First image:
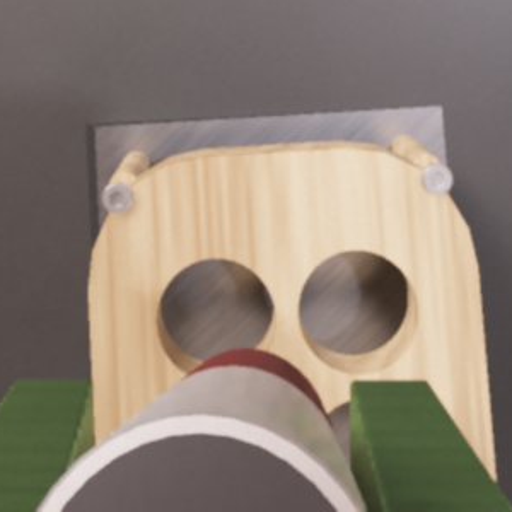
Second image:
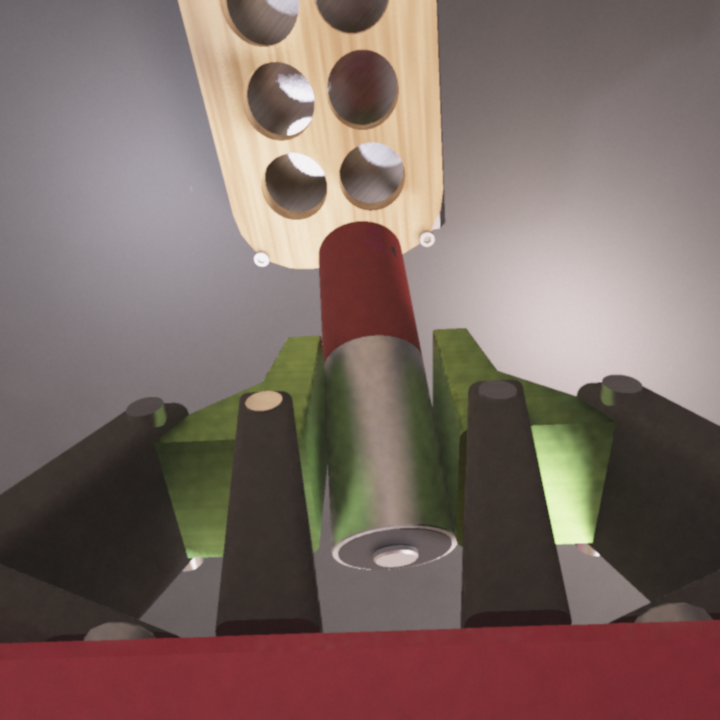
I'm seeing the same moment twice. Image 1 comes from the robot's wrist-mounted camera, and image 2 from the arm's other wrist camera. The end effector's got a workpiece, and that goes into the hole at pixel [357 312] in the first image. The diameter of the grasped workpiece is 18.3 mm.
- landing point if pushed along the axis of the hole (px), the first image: [243, 295]
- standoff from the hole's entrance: 47.1 mm
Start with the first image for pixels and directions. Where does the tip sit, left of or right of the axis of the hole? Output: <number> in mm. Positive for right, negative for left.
-17.4
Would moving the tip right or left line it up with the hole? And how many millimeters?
right, 17.4 mm
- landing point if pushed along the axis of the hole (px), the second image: [357, 192]
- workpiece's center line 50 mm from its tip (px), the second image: [384, 457]
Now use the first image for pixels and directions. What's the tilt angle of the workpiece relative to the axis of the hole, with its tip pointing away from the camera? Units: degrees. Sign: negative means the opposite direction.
18
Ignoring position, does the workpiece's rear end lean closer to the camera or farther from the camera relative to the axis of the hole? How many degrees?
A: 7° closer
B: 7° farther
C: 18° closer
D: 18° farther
C
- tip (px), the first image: [247, 441]
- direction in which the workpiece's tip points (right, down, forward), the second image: [-0.08, -0.78, 0.62]
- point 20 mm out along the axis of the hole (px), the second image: [287, 209]
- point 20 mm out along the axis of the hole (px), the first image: [377, 363]
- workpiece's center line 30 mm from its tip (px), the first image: [234, 494]
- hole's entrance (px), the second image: [294, 187]
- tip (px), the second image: [359, 254]
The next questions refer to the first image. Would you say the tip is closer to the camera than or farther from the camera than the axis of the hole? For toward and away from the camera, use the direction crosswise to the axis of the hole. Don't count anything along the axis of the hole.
closer
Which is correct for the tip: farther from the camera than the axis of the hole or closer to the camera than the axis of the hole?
closer
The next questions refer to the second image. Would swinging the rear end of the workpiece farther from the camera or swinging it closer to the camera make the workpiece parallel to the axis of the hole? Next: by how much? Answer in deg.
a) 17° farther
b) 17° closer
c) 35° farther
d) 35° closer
b
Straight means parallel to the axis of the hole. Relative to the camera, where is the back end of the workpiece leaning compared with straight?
Away from the camera
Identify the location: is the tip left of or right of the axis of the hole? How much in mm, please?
right, 18.4 mm
